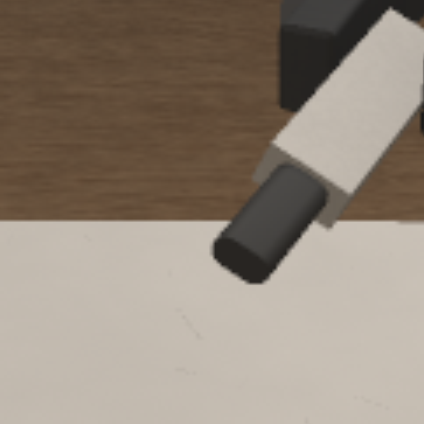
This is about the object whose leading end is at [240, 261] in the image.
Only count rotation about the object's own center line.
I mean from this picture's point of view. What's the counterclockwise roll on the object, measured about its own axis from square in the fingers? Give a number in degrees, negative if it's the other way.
-25
